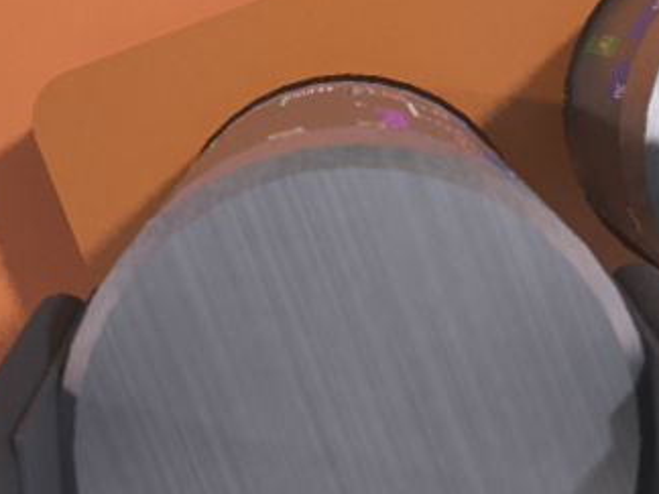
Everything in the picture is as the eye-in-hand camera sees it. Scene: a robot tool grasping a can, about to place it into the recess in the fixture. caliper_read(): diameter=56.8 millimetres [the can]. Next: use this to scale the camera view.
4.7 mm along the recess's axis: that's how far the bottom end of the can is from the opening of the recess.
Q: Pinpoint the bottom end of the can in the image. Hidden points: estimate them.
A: (348, 257)

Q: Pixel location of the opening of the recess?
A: (349, 256)

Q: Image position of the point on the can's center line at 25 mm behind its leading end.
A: (350, 296)

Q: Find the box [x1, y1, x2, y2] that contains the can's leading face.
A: [183, 93, 512, 417]

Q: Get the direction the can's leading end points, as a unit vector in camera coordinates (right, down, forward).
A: [-0.02, -0.07, 1.00]

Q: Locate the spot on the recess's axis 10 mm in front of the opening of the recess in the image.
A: (349, 270)

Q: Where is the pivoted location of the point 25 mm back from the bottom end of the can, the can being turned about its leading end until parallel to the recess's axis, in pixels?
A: (349, 296)

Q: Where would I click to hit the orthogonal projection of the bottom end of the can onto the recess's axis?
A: (349, 262)

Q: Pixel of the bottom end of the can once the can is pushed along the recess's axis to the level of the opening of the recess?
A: (348, 250)

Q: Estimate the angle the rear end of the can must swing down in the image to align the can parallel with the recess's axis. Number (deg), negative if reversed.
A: 0

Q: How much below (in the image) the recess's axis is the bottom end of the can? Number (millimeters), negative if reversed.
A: -0.9
